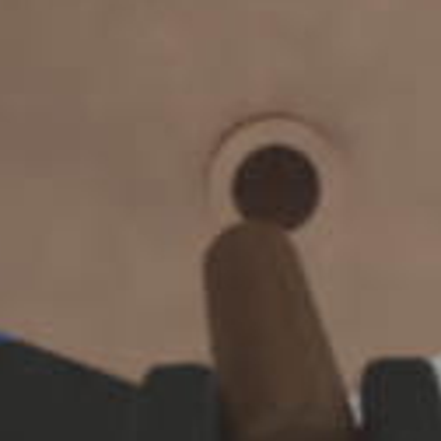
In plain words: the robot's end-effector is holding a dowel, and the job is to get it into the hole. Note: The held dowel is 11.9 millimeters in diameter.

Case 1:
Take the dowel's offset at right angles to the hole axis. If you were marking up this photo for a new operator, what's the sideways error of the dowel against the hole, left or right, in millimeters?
Left, 3.9 mm
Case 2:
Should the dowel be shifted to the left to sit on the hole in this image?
No
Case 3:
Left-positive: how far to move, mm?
-3.9 mm
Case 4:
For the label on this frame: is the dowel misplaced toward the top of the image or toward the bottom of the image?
Bottom
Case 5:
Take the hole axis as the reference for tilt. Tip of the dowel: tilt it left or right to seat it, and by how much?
Right by 3°
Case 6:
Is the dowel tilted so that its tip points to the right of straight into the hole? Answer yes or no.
no
